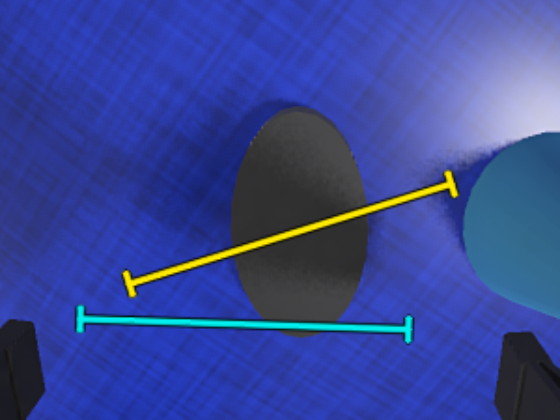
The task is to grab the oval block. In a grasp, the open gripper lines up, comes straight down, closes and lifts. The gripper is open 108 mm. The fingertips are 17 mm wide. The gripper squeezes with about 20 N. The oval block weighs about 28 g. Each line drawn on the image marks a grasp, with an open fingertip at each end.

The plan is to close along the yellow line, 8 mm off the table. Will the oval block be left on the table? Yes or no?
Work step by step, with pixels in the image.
Open fingertips: [129, 283] and [451, 184]
Way in: clear.
The fingers overlap it by 6 mm from their tips.
Width at the pads: 43 mm
Once gripped, the pads press on it head-on.
Weight: about 28 g
Center of mass: [299, 224], 2 mm horizontally from the middle of where it's gripped
The pads can hold that.
Answer: No
